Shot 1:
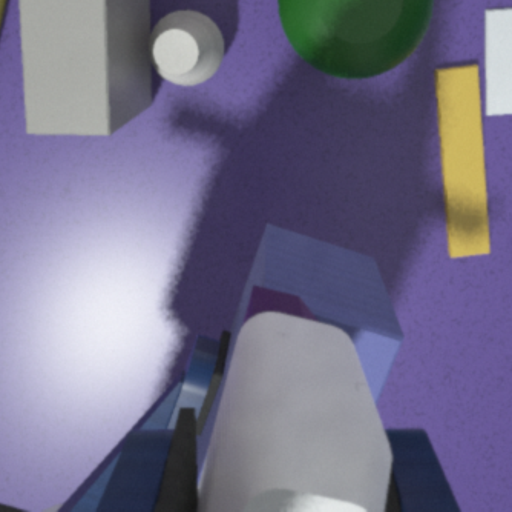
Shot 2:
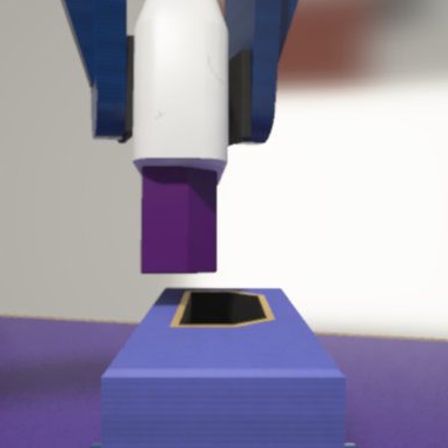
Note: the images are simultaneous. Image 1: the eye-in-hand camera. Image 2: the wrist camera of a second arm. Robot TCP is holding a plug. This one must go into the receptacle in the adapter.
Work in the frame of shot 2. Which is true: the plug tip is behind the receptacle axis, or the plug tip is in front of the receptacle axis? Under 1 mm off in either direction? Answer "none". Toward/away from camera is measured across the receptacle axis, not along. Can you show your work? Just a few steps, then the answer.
Shot 2: tip at (181, 271), receptacle at (223, 306)
Shot 1: tip at (270, 371), receptacle at (296, 418)
Let g be the gap along the axis, d the offset away from shot 2's camera, and s the offset to the right in shot 2
s ≈ -6.3 mm
In shot 2 it looks 5.3 mm out along the axis: 0.98 g + 0.2 d + 0.01 s = 5.3
In shot 1 it looks -6.0 mm out along the axis: 0.57 g - 0.77 d + 0.27 s = -6.0
Solving: g = 3.8 mm, d = 8.4 mm
Answer: behind
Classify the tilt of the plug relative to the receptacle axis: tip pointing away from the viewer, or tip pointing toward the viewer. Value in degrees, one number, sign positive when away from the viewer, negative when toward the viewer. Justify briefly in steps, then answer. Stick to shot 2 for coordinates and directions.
If it were straight, the plug would be seen about 82° from end-on
It's seen about 88° from end-on
Its tail end leans 88 - 82 = 6° away from the viewer, so its tip points toward the viewer
Answer: -6
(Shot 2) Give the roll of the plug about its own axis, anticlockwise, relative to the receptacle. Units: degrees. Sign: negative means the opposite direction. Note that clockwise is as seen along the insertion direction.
+4
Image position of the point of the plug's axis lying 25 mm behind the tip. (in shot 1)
(275, 492)
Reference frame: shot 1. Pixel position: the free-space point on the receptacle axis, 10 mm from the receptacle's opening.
(299, 467)
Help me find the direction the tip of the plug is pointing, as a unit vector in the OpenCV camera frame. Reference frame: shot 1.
[-0.03, -0.11, 0.99]
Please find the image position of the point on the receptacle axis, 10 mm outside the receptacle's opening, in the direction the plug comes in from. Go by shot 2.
(223, 234)
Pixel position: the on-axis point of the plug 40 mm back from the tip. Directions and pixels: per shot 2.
(182, 25)
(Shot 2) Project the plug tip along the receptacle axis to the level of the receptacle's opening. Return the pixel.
(181, 295)
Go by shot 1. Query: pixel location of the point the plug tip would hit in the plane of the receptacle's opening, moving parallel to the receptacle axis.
(270, 356)
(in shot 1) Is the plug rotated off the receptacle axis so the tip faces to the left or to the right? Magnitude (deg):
left, 2°
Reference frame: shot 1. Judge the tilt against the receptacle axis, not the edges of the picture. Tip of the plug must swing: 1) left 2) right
2
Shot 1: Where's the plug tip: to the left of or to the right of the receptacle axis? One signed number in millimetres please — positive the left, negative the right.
+3.6
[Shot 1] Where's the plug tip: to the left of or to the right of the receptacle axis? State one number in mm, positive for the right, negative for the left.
-3.6
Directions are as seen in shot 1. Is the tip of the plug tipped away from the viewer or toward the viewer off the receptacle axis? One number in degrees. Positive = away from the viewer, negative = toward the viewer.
+5
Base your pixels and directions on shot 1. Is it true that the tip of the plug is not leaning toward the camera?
Yes
